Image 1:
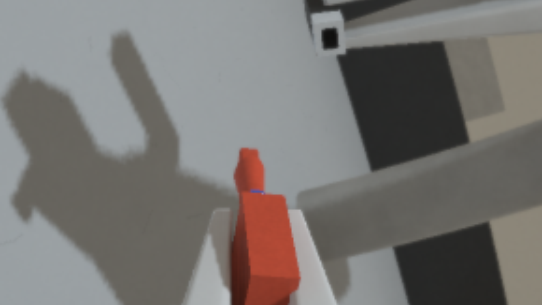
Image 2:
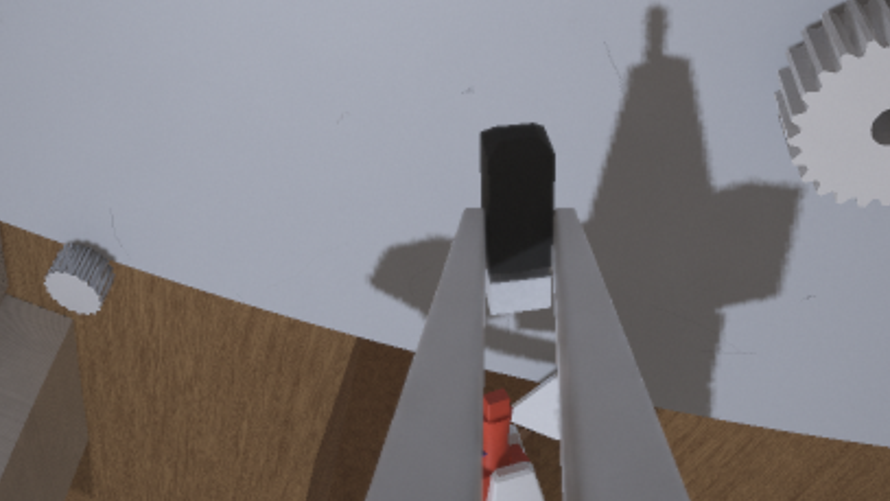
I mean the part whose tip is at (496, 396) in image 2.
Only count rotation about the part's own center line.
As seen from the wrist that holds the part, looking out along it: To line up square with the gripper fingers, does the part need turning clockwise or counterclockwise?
counterclockwise
